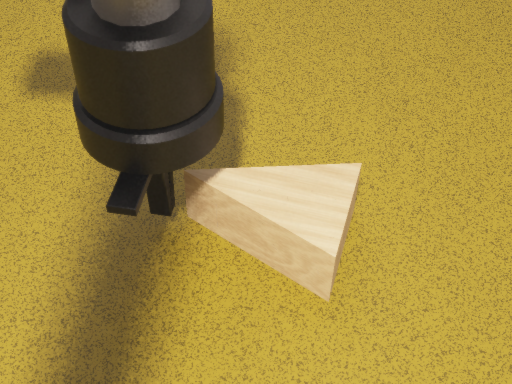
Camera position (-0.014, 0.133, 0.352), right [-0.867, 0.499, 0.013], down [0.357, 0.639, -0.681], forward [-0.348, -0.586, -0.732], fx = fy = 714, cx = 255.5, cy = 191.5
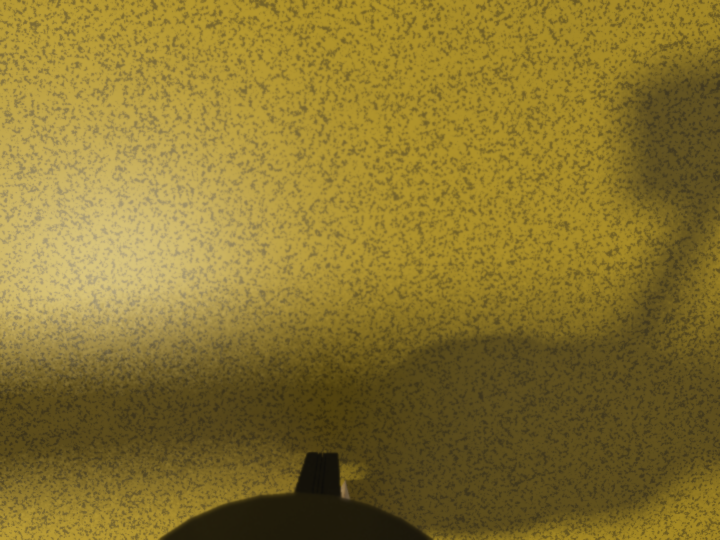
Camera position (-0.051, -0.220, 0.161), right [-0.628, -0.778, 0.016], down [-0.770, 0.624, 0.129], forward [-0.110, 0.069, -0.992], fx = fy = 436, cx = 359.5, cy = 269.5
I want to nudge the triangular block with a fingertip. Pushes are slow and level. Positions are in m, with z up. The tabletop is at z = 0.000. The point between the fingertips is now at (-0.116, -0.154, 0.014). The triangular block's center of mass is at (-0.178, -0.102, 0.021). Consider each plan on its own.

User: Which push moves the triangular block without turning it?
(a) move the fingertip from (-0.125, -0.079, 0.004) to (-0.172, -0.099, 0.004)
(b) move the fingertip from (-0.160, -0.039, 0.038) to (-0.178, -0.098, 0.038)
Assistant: (a)
